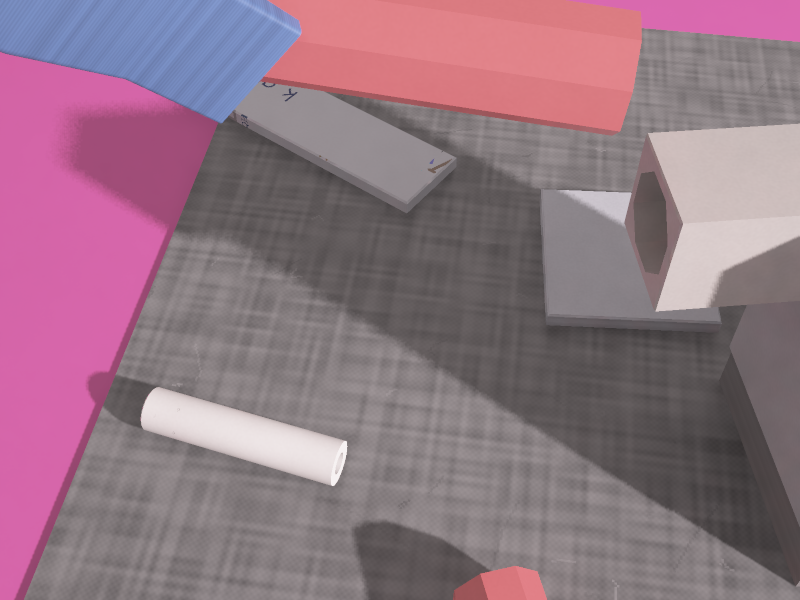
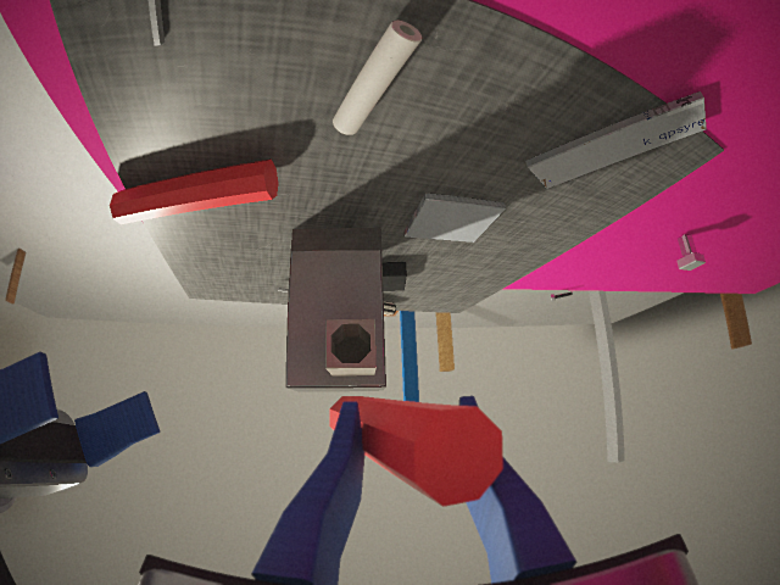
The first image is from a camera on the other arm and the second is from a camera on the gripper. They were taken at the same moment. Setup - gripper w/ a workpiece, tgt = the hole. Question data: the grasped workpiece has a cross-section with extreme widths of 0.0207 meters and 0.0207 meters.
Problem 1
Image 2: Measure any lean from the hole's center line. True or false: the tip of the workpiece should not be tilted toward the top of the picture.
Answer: True
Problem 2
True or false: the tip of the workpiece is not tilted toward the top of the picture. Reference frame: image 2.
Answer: False
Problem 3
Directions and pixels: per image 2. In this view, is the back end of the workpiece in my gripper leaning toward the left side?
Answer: No
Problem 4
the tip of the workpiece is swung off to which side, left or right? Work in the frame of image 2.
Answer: left
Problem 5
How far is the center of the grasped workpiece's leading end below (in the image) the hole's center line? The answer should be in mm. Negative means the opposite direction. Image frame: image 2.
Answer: 38
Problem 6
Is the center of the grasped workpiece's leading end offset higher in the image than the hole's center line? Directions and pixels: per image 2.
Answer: no
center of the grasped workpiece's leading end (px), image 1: [626, 75]
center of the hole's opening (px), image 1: [649, 223]
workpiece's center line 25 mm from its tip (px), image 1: [486, 54]
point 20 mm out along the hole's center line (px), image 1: [555, 229]
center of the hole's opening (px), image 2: [350, 343]
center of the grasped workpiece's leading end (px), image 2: [351, 417]
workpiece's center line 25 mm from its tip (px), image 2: [363, 422]
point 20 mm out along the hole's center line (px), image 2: [349, 335]
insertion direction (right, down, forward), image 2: [-0.06, 0.32, 0.95]
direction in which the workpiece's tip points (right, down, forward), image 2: [-0.30, 0.24, 0.92]
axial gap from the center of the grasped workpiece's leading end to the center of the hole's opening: 12 mm
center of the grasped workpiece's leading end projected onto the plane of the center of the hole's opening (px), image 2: [352, 416]
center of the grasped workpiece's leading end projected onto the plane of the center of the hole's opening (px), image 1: [692, 71]
